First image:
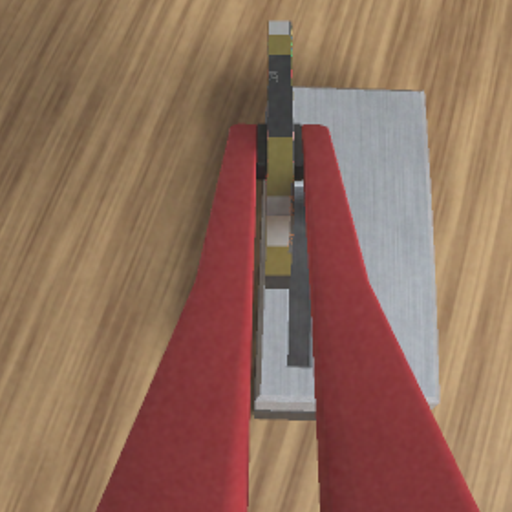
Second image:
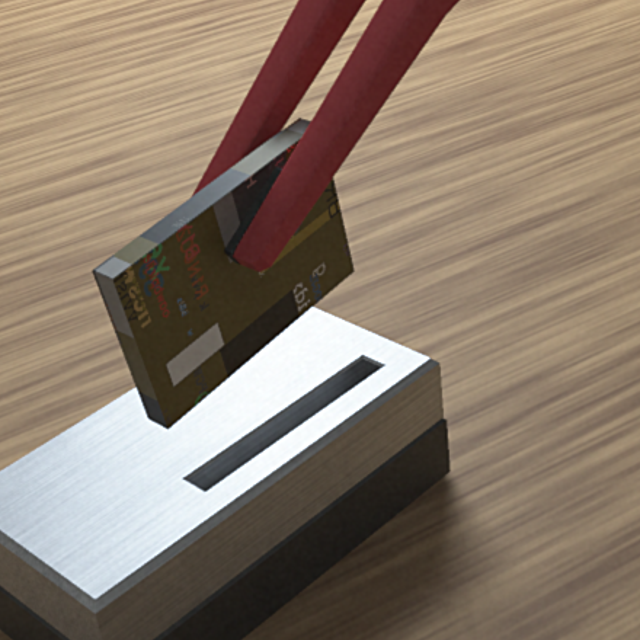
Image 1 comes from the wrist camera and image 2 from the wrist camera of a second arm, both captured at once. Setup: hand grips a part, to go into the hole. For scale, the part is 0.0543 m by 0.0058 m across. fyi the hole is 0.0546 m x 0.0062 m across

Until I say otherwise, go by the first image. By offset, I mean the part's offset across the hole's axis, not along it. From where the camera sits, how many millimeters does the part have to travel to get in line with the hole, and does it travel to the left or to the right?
8.0 mm, to the right
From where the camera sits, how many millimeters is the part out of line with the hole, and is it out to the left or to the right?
8.0 mm, to the left
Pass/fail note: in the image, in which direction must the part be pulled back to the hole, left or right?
Right
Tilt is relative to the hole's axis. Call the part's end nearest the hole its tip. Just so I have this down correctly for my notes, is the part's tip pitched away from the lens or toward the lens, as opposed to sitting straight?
Toward
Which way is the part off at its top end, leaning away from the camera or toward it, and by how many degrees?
Away from the camera, 8°
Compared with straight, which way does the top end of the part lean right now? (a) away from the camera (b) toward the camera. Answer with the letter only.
a
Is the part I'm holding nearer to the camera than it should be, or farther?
It's farther than it should be.
